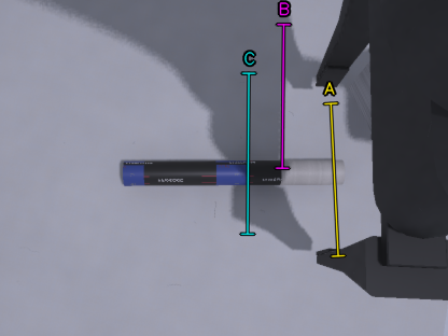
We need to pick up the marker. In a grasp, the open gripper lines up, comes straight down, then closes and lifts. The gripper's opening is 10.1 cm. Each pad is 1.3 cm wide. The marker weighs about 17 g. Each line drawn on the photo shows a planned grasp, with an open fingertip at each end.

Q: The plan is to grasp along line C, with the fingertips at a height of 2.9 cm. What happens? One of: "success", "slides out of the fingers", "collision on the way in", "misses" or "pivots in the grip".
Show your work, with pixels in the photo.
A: Open fingertips: (247, 234) and (248, 73)
Way in: clear.
Between the pads: nothing. They close 1.2 cm short of it.
Answer: misses
